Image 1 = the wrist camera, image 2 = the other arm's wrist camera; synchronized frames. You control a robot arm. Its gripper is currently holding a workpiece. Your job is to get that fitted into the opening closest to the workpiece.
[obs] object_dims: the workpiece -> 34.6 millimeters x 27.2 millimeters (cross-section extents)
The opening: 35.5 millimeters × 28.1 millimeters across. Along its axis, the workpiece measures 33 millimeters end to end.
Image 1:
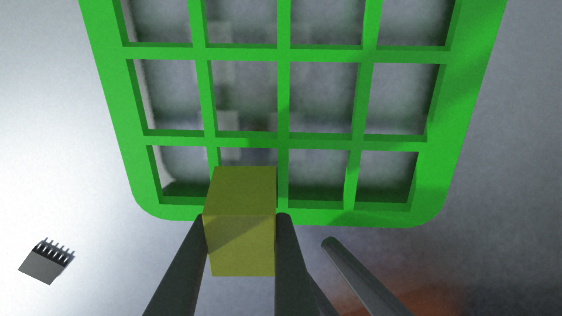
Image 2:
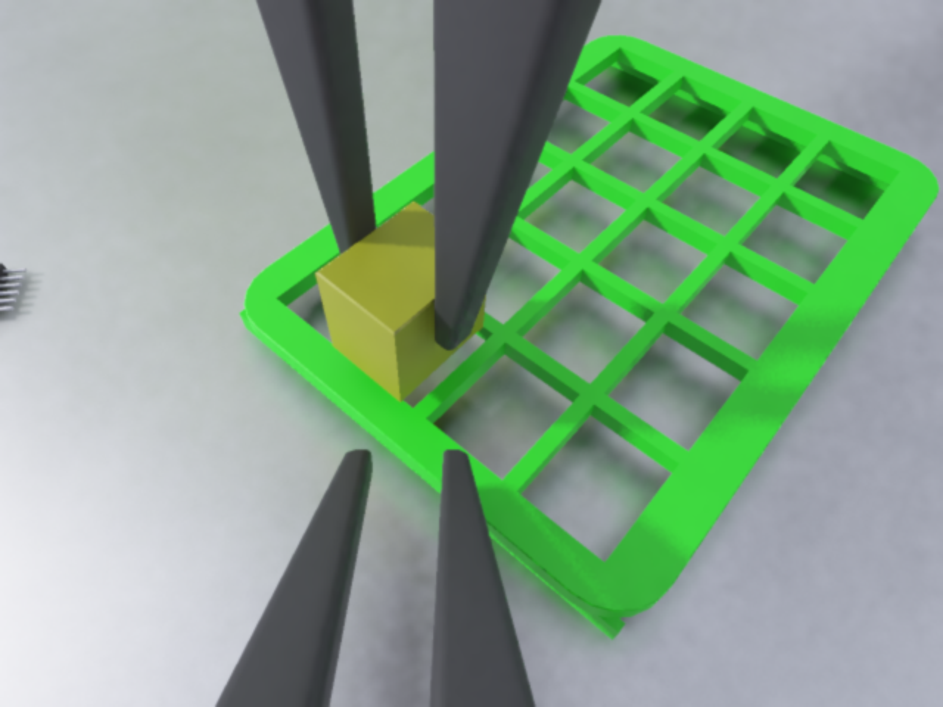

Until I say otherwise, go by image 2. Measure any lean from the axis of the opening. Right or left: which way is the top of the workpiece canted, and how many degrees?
Right, 2 degrees
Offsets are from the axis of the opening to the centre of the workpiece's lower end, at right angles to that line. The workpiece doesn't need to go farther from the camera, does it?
Yes, it does.
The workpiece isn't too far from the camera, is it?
No, it isn't.
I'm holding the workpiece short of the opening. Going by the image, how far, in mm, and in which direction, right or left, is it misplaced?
3 mm, left
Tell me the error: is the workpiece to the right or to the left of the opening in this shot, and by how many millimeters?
To the left, 3 millimeters
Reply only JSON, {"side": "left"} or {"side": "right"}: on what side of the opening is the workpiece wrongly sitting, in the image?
{"side": "left"}
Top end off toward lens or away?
toward
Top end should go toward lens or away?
away
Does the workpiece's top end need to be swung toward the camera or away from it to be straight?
The top end needs to be swung away from the camera.
